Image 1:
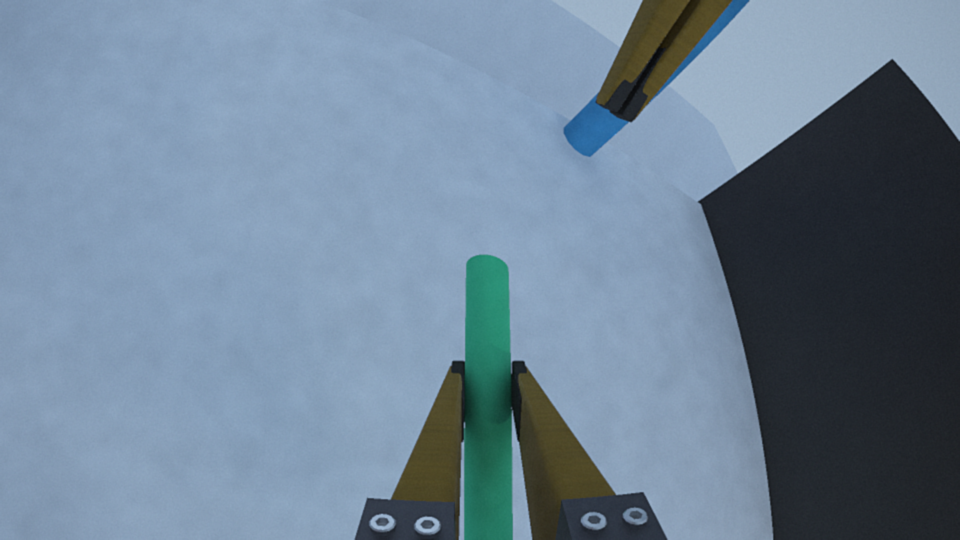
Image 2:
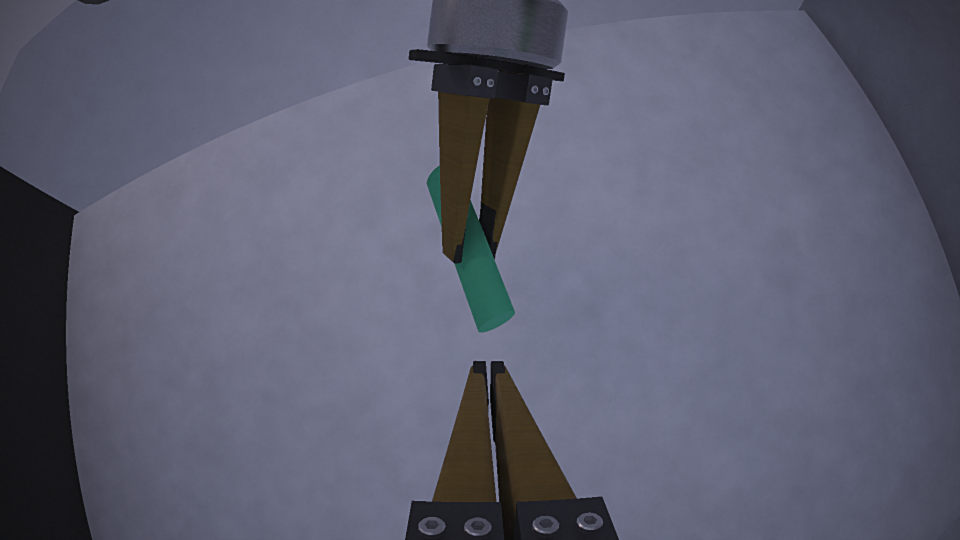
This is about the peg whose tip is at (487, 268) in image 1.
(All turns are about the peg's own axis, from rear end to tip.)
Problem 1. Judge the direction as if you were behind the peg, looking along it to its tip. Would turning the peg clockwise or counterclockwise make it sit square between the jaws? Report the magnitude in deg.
Clockwise, 13°

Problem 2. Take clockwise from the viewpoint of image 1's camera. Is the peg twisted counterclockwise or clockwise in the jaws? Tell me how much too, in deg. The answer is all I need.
Counterclockwise, 13°

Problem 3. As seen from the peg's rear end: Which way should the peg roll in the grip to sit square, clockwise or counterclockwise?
Clockwise

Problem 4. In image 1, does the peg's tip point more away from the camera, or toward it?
Away

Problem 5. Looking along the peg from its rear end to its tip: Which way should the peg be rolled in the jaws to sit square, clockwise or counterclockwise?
Clockwise
